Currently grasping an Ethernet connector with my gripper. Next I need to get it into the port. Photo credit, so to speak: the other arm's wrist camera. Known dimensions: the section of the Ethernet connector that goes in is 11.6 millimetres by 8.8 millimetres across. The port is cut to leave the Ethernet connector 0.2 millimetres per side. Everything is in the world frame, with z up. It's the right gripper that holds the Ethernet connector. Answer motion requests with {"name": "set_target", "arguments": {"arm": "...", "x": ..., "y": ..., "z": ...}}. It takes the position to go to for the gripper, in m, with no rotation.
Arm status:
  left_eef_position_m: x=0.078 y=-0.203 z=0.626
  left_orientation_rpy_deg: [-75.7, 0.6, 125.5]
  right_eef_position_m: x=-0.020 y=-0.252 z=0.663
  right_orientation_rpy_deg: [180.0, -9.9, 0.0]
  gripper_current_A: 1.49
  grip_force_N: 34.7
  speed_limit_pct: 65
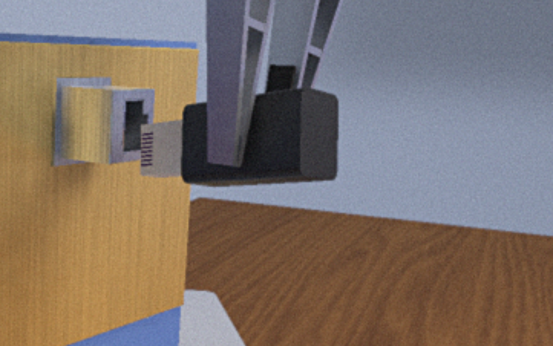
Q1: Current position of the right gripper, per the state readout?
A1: x=-0.020 y=-0.252 z=0.663
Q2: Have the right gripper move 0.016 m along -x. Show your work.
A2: Now at x=-0.020 y=-0.252 z=0.663
Move by x=-0.016 y=0.000 z=0.000
x: -0.020 - 0.016 = -0.036
y: -0.252 + 0.000 = -0.252
z: 0.663 + 0.000 = 0.663
So: {"name": "set_target", "arguments": {"arm": "right", "x": -0.036, "y": -0.252, "z": 0.663}}
